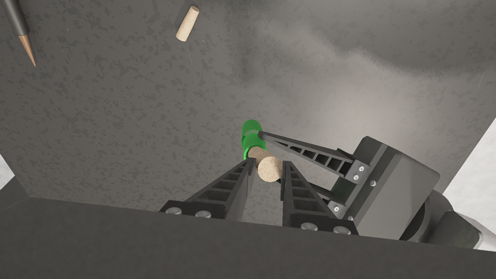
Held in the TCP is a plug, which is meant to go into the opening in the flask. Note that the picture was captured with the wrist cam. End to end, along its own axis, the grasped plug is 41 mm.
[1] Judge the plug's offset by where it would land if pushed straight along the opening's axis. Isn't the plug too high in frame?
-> Yes
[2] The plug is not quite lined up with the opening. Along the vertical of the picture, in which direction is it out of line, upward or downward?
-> Upward
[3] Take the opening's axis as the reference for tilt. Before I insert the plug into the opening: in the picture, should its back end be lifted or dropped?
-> Dropped
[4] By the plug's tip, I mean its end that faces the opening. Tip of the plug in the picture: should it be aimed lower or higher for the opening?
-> higher
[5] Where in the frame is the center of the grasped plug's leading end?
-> (256, 154)
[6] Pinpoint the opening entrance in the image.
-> (255, 156)
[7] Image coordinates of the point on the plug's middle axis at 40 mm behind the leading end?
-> (270, 168)
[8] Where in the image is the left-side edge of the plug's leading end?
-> (248, 154)
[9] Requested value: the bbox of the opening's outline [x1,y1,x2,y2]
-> [245, 146, 265, 166]
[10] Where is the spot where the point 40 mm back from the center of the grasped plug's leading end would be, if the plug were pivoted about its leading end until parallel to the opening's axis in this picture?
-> (259, 173)
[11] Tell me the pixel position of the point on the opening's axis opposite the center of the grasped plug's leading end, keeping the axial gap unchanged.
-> (255, 156)
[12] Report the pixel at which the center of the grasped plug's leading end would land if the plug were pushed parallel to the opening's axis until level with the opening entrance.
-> (256, 153)
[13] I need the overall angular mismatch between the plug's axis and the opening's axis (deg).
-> 9 deg
